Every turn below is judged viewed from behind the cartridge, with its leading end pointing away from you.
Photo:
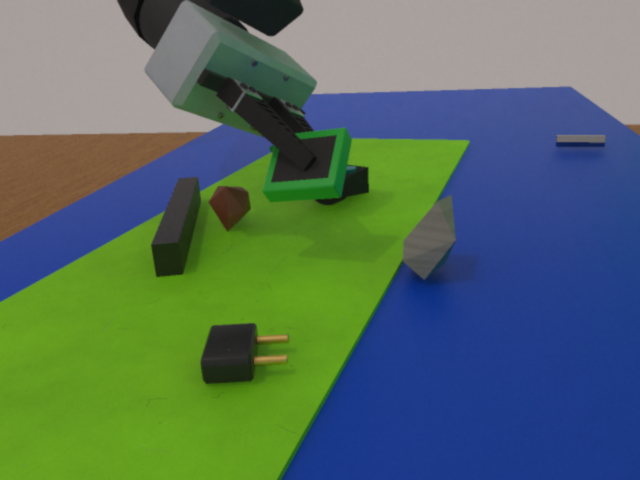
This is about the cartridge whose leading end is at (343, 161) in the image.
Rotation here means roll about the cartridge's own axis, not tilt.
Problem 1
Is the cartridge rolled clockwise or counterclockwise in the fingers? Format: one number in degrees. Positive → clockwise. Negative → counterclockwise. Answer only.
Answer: -25

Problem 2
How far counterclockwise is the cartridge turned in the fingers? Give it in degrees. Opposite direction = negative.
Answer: 25
